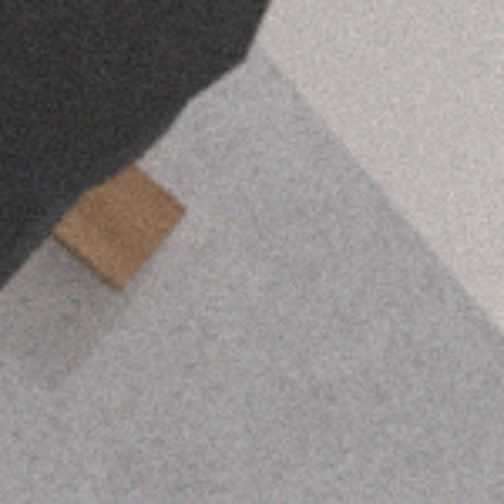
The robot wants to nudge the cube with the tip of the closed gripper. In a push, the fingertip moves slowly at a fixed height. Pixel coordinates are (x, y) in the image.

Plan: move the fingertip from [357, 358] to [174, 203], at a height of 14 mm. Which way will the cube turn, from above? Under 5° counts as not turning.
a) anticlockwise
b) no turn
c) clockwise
a
